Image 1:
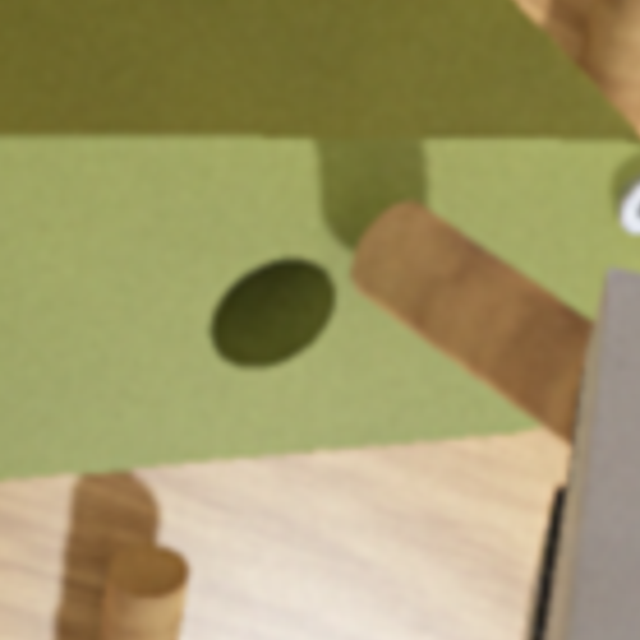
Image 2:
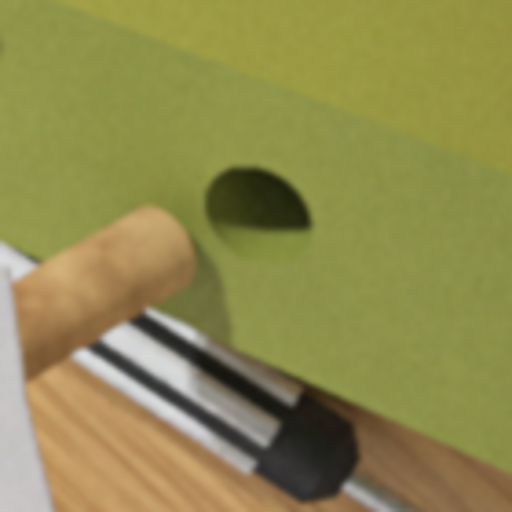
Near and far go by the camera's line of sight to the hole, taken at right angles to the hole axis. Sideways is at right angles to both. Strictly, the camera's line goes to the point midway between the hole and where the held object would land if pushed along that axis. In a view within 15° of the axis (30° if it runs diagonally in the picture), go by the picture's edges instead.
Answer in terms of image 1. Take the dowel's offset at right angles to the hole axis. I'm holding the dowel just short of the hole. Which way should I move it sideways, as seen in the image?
Left.
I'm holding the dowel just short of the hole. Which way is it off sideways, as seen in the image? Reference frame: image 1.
Right.
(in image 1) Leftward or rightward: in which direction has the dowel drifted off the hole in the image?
Rightward
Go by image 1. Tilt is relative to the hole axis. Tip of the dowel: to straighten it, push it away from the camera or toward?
Away
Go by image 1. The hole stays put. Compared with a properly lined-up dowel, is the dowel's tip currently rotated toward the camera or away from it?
The tip is rotated 10° toward the camera.
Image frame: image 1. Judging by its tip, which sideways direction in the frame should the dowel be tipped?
Right
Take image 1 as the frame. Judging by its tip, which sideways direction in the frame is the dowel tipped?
Left
